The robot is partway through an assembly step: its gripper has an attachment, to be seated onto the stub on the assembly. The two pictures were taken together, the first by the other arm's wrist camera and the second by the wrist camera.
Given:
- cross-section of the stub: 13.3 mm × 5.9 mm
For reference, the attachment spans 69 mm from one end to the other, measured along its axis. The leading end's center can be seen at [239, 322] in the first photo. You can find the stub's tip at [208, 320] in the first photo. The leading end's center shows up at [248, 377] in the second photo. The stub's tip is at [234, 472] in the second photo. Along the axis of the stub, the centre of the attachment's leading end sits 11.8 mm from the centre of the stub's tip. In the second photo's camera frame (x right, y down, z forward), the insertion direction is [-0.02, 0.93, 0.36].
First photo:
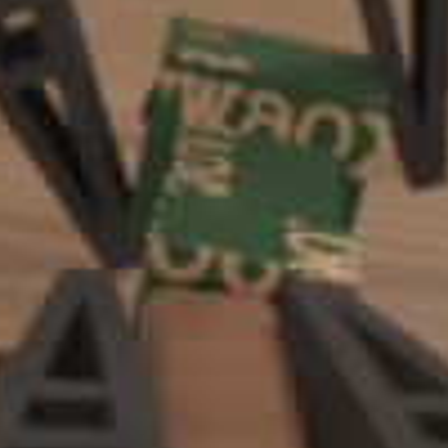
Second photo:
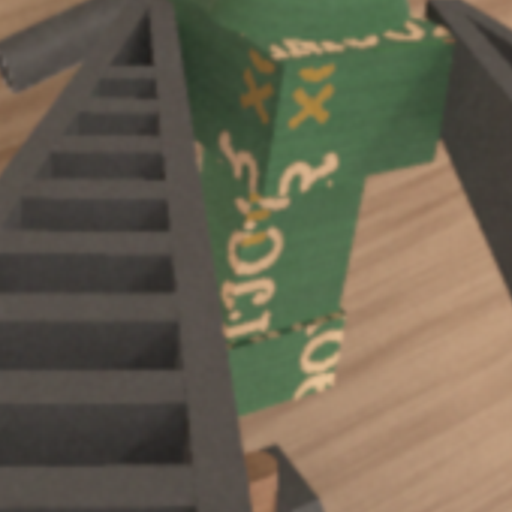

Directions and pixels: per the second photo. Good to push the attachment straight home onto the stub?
Not yet. Tilt the attachment's back end 6° left, pivoting on its leading end. Twist it 6° clockwise, as seen from its back end. Shift the attachment 0.001 m left and 0.006 m to the near side. Then guide it straight on.
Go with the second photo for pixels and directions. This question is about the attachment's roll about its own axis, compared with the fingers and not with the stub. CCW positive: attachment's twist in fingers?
+28°
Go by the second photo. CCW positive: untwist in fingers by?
-28°
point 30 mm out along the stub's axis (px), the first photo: [194, 212]
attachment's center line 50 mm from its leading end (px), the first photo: [251, 150]
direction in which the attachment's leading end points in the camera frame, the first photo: [-0.13, 0.41, -0.90]
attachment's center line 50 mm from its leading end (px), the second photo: [302, 64]
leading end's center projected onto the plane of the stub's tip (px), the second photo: [245, 442]
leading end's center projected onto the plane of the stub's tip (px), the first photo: [247, 371]
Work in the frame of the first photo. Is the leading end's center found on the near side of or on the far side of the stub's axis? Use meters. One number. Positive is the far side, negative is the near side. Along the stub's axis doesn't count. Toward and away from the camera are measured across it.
+0.006
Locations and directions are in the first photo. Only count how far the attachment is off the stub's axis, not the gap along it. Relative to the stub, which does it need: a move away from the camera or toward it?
toward
